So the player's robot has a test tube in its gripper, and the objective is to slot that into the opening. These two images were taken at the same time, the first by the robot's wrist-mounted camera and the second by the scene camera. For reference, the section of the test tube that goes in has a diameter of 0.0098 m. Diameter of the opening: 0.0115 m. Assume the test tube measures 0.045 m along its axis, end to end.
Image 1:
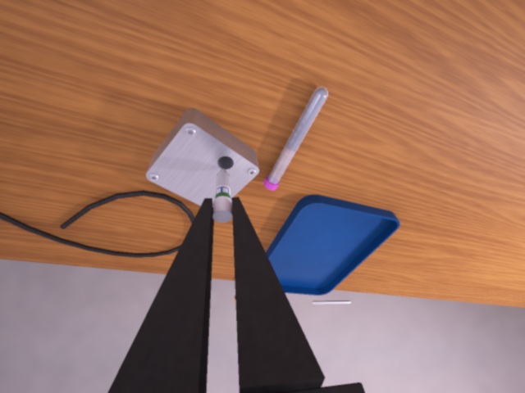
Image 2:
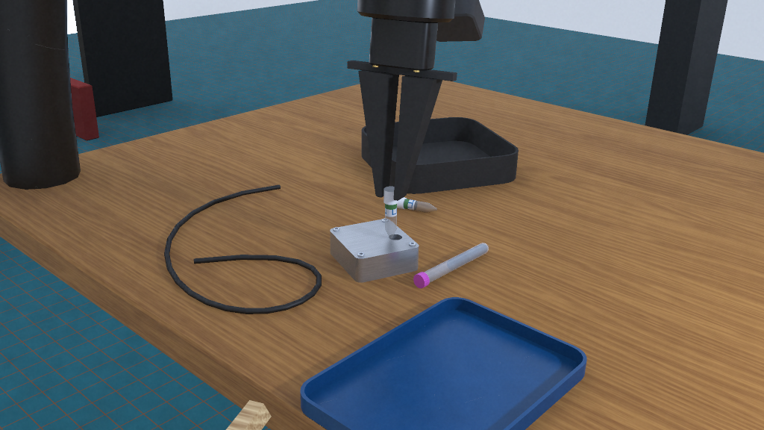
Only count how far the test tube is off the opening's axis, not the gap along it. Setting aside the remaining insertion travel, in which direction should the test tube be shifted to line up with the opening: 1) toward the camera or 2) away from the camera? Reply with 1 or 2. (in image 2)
2
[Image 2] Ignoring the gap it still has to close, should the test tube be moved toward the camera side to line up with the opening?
No
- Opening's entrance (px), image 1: (225, 162)
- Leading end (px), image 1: (223, 169)
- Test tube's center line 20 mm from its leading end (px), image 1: (222, 188)
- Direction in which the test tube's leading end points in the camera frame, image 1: [-0.10, -0.71, 0.70]
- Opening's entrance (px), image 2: (395, 237)
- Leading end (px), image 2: (390, 237)
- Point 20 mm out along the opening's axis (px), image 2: (395, 215)
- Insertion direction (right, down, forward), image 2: [-0.02, 0.91, 0.41]
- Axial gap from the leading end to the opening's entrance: 1 mm
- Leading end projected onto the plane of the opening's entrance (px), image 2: (390, 238)
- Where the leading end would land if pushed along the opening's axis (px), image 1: (223, 168)
